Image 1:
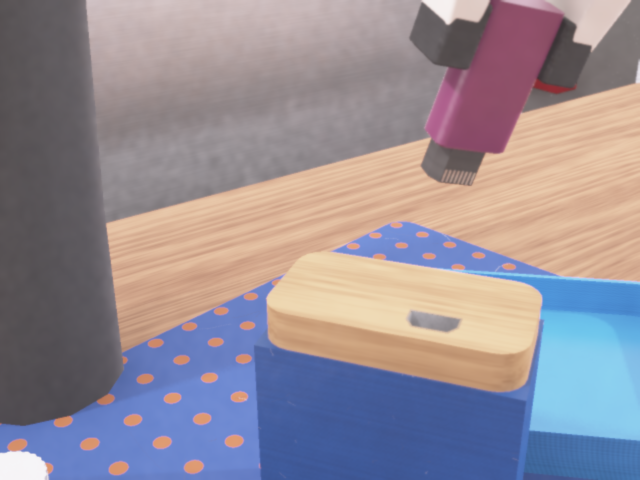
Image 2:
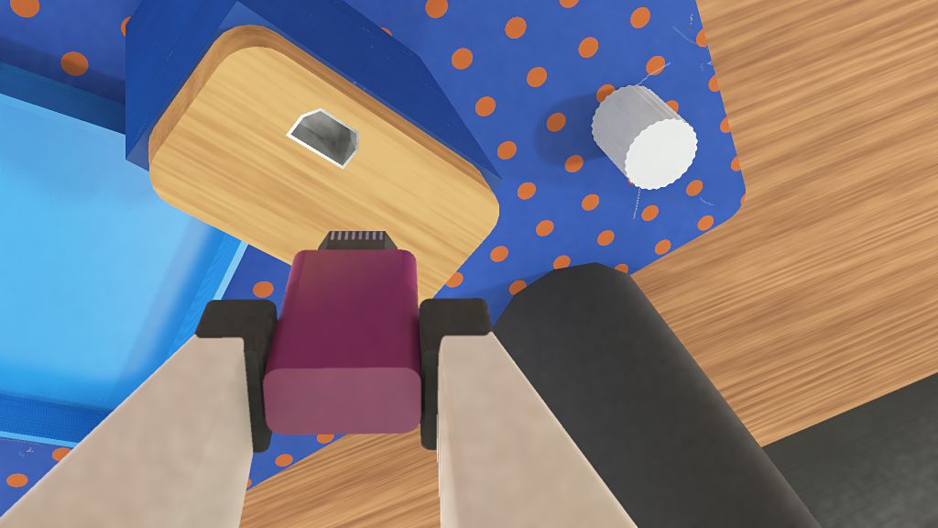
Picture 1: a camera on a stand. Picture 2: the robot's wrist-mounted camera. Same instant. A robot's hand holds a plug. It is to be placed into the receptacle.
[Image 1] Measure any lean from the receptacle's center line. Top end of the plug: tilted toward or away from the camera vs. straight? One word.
toward
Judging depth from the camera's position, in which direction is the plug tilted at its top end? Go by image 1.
Toward the camera's position
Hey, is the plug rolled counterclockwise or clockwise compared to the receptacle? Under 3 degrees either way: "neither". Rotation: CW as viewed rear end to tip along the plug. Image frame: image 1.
counterclockwise
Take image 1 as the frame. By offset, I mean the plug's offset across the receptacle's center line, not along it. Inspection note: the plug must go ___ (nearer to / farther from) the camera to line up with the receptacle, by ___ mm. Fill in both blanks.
Nearer to, 1.6 mm
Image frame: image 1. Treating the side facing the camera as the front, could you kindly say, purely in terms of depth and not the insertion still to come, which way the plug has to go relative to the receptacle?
Toward the front
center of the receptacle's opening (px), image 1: (432, 321)
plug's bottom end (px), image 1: (449, 177)
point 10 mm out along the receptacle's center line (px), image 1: (434, 291)
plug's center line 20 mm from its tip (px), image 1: (477, 107)
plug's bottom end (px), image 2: (358, 250)
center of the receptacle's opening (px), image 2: (327, 136)
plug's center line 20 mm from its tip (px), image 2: (352, 303)
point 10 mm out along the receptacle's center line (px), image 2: (336, 158)
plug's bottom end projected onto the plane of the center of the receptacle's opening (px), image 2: (317, 139)
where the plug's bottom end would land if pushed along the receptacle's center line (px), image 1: (439, 319)
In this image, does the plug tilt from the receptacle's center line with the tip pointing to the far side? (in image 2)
yes
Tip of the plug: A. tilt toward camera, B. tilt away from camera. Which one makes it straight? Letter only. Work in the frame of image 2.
A
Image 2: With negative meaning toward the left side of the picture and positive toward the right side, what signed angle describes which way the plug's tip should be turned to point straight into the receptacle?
-10.2°
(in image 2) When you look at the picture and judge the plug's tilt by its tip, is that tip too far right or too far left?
The tip is too far right.
